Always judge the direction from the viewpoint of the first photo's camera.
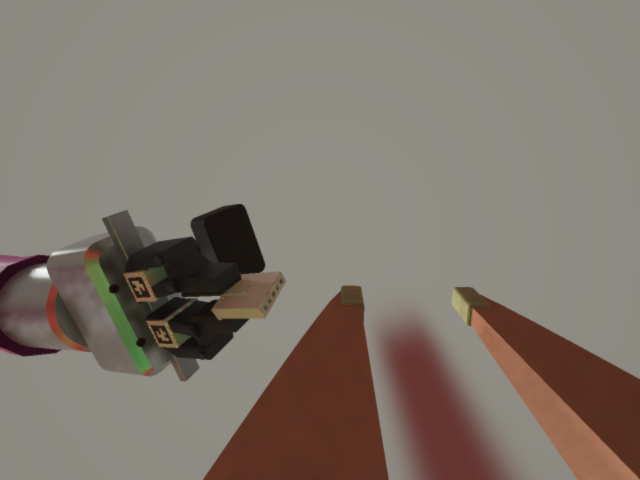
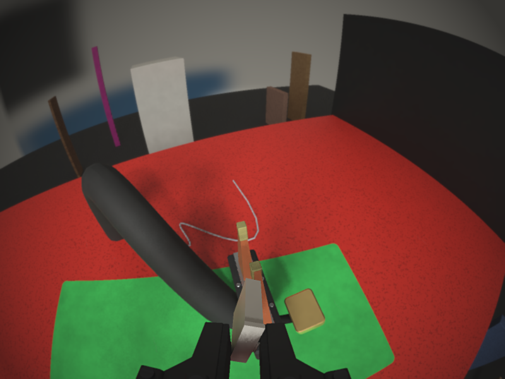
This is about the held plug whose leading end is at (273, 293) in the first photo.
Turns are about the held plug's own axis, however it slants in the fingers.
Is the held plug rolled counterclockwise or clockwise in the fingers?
Counterclockwise
